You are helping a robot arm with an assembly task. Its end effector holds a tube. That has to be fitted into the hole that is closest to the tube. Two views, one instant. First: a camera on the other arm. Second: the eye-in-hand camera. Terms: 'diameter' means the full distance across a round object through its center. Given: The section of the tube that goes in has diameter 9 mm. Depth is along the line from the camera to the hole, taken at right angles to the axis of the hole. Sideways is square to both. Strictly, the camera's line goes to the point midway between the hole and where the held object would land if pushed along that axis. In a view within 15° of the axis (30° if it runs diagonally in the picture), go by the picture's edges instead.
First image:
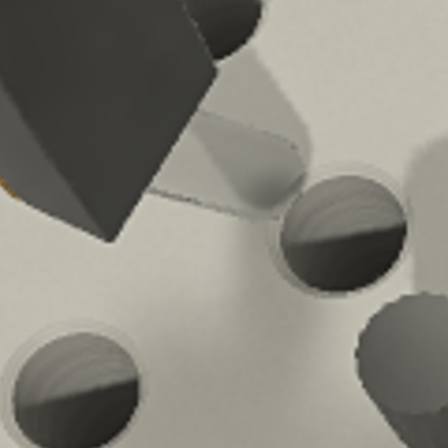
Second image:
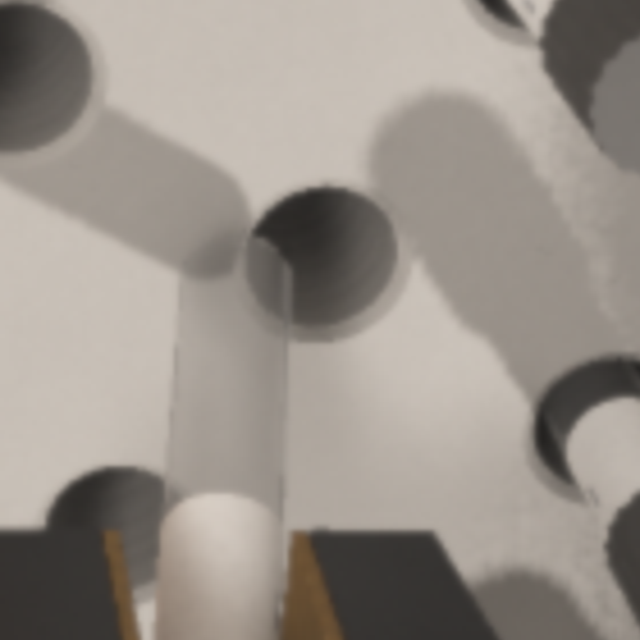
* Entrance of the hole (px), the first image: (340, 229)
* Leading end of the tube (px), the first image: (269, 179)
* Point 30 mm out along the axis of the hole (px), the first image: (258, 99)
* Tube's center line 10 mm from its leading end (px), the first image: (213, 162)
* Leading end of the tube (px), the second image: (235, 269)
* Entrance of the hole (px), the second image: (322, 262)
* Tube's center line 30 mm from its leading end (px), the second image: (221, 545)
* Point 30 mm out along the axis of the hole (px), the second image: (393, 427)
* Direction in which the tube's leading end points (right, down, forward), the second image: [0.14, -0.72, 0.68]
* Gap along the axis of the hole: 0.0034 m
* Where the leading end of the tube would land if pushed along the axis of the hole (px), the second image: (229, 253)
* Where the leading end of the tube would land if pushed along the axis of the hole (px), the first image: (278, 192)
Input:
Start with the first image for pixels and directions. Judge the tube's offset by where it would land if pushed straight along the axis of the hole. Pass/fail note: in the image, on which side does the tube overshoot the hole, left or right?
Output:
Left
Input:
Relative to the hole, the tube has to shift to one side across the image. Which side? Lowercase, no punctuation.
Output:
right
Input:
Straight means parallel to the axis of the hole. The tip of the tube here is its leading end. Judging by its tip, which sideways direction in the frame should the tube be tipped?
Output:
Left
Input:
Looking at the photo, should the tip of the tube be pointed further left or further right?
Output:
It should be pointed further left.
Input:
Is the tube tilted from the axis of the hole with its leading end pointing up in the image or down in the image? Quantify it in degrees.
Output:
Up, 14°
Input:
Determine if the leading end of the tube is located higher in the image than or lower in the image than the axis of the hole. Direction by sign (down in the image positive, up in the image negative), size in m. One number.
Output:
-0.0041
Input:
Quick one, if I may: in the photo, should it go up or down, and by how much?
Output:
Down, 4.1 mm
